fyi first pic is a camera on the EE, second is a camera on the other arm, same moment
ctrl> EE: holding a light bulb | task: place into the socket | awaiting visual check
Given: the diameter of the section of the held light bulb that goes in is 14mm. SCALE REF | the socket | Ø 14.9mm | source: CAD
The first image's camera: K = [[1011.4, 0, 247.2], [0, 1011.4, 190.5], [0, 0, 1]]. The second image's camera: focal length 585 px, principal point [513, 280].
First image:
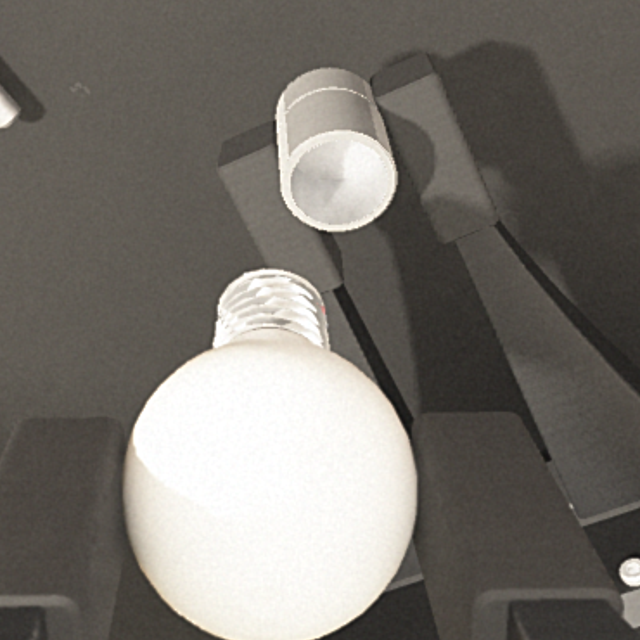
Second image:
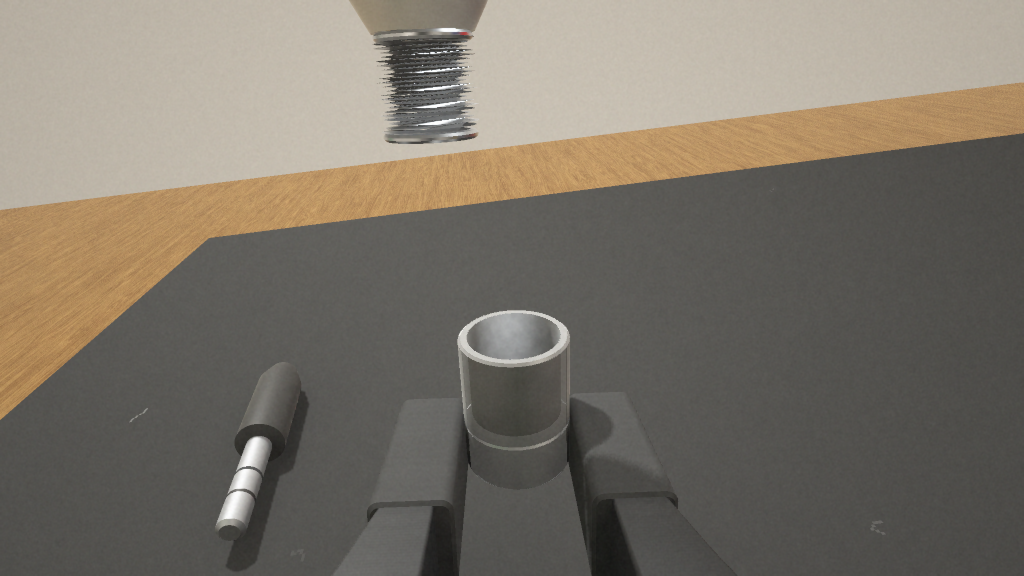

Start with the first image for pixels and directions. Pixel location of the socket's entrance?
[339, 183]
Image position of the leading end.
[272, 312]
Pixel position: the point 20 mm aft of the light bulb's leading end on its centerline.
[270, 412]
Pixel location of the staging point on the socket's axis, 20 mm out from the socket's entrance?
[351, 257]
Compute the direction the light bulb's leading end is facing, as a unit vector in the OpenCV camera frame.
[0.03, -0.44, 0.90]
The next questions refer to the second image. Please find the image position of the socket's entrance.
[513, 334]
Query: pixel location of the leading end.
[431, 138]
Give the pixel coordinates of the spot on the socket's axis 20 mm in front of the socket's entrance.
[508, 213]
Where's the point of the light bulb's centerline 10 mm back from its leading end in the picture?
[425, 64]
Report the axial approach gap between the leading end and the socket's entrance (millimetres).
30.4 mm
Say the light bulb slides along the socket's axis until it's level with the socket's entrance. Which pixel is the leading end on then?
[449, 326]
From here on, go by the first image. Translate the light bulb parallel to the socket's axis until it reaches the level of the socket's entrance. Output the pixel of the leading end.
[266, 190]
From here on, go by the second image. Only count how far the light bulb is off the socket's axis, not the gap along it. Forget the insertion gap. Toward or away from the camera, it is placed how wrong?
Too far away from the camera
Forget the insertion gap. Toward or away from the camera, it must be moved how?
Toward the camera
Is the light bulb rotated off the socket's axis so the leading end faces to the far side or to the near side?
Near side
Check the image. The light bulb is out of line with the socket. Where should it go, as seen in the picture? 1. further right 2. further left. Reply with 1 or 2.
1
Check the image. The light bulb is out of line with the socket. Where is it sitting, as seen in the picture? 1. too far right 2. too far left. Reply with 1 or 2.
2
